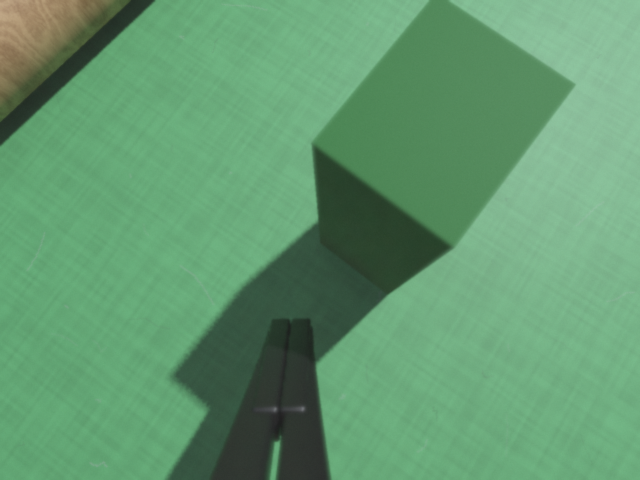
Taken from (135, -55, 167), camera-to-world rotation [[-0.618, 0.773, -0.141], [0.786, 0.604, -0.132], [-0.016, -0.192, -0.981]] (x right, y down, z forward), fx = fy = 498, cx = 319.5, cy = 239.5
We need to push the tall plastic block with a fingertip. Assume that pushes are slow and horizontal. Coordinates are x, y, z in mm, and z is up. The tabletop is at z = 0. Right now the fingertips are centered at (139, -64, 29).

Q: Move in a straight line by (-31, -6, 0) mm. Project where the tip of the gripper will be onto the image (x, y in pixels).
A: (343, 230)

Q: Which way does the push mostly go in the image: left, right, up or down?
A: up

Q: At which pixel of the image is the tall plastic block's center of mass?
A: (404, 190)

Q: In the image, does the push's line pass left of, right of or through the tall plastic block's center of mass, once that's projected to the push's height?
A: Left of it

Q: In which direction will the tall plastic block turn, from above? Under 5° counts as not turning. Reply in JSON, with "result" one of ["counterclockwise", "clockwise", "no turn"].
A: {"result": "clockwise"}

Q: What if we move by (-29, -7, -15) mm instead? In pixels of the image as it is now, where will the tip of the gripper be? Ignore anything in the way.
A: (335, 243)

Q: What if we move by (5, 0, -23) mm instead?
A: (288, 343)
